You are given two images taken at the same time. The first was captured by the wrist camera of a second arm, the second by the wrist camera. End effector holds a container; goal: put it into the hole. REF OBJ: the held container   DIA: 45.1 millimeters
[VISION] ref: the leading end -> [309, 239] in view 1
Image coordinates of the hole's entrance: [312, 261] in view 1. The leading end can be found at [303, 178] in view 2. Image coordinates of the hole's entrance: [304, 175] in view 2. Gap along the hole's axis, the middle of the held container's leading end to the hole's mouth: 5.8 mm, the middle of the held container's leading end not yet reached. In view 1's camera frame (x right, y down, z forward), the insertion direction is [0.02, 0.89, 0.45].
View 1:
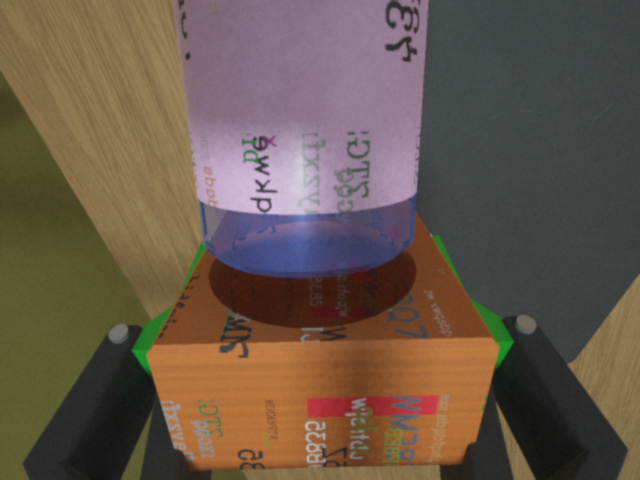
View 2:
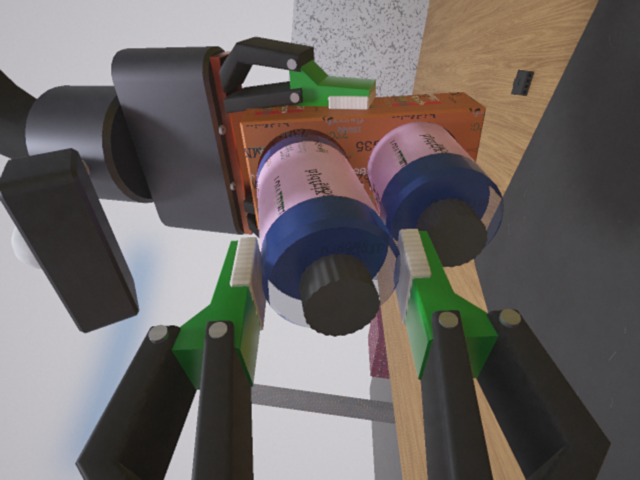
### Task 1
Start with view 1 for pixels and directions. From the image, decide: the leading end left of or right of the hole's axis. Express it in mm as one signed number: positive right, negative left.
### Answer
-0.6
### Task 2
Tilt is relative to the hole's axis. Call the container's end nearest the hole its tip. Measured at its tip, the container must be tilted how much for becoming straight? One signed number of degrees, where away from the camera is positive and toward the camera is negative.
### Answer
+8°
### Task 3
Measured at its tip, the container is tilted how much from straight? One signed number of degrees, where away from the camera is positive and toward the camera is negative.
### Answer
-8°
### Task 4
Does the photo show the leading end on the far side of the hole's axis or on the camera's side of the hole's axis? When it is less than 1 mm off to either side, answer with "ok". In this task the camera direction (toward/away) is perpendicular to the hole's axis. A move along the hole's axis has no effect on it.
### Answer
ok
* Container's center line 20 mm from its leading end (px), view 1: [306, 148]
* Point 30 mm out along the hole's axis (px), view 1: [308, 128]
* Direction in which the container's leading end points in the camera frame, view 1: [0.02, 0.95, 0.32]
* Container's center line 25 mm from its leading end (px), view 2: [310, 202]
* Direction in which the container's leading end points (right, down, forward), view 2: [-0.16, -0.55, 0.82]
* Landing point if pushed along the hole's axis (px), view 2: [304, 173]
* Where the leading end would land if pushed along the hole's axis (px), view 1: [310, 262]
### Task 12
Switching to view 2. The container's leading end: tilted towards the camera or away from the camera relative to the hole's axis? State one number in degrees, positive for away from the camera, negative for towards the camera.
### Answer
1
